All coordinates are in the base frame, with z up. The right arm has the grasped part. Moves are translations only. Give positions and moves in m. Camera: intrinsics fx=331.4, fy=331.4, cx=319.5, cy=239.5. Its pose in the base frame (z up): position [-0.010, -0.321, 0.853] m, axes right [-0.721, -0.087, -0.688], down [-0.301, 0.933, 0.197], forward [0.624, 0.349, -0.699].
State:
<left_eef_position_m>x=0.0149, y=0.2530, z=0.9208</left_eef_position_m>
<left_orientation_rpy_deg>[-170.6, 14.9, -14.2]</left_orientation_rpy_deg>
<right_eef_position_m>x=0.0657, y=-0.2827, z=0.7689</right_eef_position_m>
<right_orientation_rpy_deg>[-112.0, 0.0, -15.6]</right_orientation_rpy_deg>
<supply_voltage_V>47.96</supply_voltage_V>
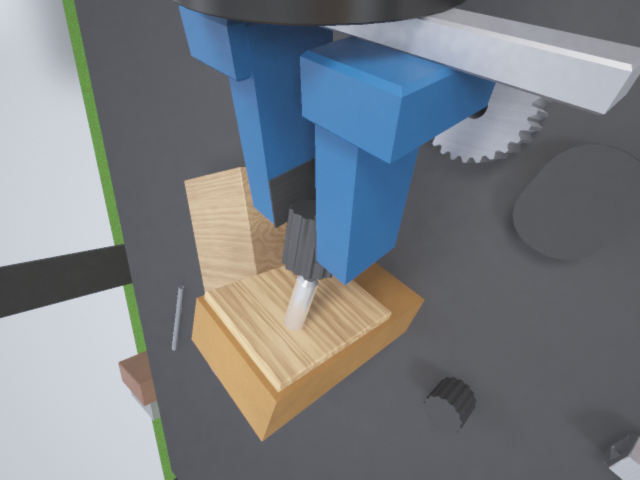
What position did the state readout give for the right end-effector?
x=0.0657, y=-0.2827, z=0.7689

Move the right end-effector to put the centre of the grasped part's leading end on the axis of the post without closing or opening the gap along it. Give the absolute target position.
x=0.0663, y=-0.2829, z=0.7662
